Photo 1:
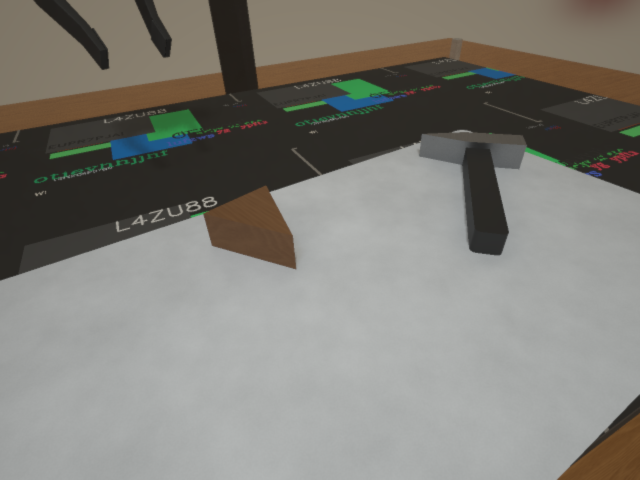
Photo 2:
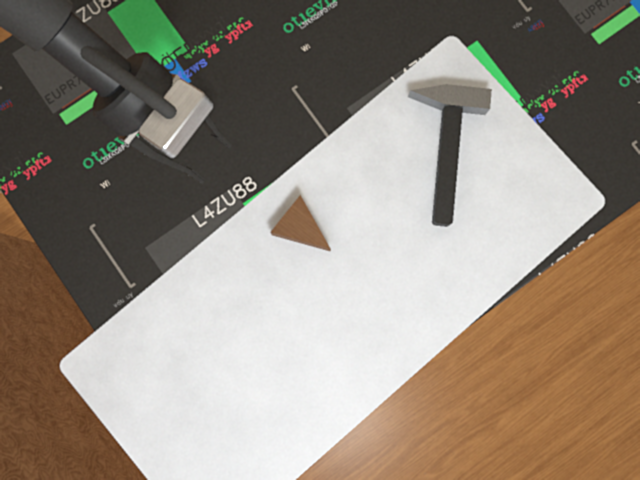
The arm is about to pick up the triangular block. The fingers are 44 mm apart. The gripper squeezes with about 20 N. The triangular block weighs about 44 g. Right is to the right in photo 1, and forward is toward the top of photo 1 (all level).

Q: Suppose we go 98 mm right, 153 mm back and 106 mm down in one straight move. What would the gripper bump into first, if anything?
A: Nothing
